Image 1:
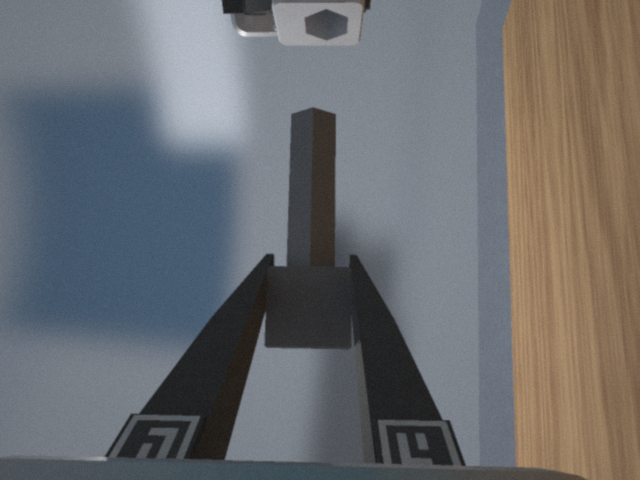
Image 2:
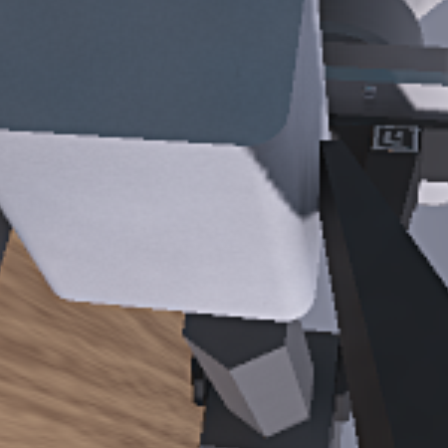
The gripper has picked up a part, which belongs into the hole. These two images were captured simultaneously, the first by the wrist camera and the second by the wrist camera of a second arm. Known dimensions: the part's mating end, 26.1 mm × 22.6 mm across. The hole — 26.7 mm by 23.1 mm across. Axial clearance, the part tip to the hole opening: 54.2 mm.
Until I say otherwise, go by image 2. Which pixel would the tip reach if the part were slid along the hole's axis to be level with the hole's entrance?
[203, 199]
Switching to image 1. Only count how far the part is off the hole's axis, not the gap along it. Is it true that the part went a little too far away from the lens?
No
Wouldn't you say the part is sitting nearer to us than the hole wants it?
Yes
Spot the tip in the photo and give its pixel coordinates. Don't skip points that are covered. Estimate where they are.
[314, 120]
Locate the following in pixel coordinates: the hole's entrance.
[326, 25]
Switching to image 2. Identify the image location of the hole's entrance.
[169, 210]
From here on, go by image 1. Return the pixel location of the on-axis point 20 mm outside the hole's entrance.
[326, 60]
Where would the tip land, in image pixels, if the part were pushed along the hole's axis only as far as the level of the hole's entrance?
[315, 22]
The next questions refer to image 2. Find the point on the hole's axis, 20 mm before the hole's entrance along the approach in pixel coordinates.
[185, 256]
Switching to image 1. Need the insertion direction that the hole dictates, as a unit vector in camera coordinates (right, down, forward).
[0.01, -0.99, 0.10]
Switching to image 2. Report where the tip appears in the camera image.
[236, 311]
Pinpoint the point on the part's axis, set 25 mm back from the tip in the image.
[249, 340]
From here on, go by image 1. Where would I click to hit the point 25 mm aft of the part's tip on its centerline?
[313, 165]
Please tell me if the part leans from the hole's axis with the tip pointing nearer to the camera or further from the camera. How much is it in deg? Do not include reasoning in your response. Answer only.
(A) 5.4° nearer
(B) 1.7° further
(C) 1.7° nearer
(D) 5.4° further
D
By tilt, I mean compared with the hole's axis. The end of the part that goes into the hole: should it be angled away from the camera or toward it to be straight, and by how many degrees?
Toward the camera, 5.4°
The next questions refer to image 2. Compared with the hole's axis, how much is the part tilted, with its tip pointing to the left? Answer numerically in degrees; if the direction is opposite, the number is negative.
2.2
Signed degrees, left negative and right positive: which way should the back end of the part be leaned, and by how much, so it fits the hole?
-2.2°
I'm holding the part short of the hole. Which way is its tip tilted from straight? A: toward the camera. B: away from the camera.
A
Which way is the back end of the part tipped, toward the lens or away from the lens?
Away from the lens
